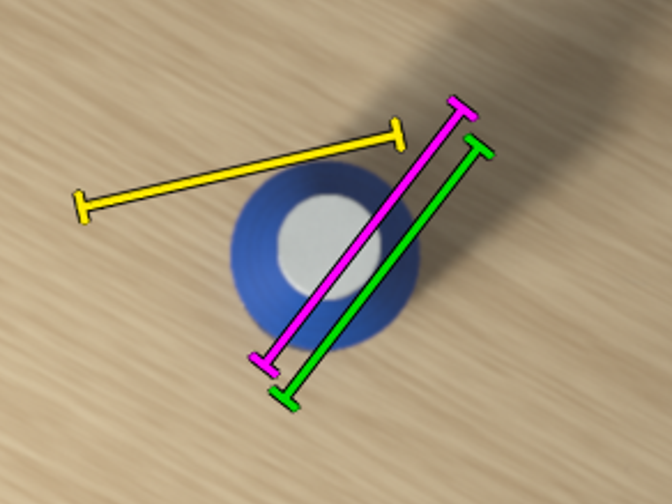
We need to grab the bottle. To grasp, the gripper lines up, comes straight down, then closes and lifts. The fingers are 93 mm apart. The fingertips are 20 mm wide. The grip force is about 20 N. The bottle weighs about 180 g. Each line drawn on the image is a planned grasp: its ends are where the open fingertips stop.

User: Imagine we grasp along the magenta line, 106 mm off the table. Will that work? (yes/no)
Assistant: yes
